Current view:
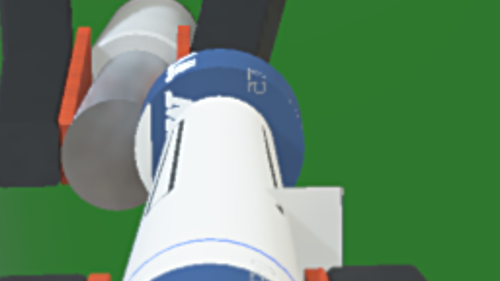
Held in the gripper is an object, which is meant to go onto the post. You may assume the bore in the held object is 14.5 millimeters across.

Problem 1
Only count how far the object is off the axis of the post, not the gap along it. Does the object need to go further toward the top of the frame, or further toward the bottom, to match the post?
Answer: Further toward the bottom

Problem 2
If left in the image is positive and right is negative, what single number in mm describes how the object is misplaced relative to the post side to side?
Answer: -12.4 mm

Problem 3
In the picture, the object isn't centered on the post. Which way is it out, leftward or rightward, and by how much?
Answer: Rightward, 12.4 mm

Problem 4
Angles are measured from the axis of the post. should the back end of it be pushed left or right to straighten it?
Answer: right

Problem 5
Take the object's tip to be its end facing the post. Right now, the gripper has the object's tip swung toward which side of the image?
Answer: Right

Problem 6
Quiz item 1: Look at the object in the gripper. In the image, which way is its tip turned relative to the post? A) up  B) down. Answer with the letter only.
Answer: A

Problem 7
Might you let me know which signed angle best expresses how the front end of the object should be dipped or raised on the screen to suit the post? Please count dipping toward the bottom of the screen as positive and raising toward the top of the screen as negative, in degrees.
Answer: +9°

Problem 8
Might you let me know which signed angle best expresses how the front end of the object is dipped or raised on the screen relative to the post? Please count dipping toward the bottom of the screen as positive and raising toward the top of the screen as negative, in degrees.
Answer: -9°
